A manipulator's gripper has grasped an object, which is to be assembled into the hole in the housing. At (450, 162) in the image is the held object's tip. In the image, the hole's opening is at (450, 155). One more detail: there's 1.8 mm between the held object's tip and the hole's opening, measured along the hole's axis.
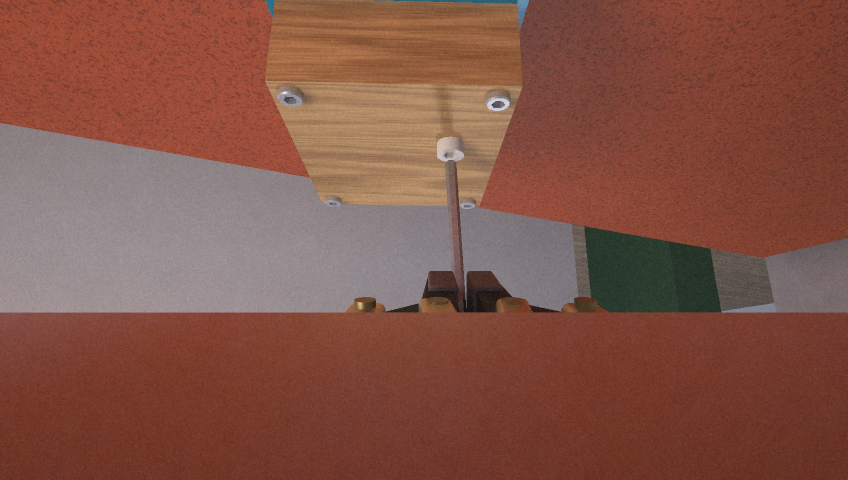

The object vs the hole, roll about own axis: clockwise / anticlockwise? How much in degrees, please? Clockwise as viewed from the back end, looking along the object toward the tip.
Unclear from this view: probably between 7° clockwise and 34° anticlockwise. I'd look again from closer, or from another side.
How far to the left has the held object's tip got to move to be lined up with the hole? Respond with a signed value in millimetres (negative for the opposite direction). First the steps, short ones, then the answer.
Tip at (450, 162), hole at (450, 155)
Gap along the axis ≈ 1.8 mm
Pushed straight in, it lands at (450, 157)
Its miss has a component of 0.0 px to the left
Scale that way ≈ 3.15 px/mm
Offset = 0.0 / 3.15 = 0.0 mm
So: 0.0
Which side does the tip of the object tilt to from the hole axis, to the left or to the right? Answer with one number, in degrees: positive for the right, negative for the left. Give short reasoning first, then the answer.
Tip at (450, 162)
30 mm back along its center line: (456, 252)
If it were straight, that would be at (451, 252)
The difference has a component of 5.0 px to the right
At about 3.35 px/mm, that's 5.0 / 3.35 = 1.5 mm
Its back end leans asin(1.5 / 30) = 3° that way, so its tip points to the left
So: -3
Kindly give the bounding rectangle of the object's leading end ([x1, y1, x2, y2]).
[445, 159, 455, 164]
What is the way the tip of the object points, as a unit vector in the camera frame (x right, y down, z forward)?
[-0.04, -0.95, 0.30]
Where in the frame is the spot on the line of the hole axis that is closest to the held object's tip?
(450, 160)
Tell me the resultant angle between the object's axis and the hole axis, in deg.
3°
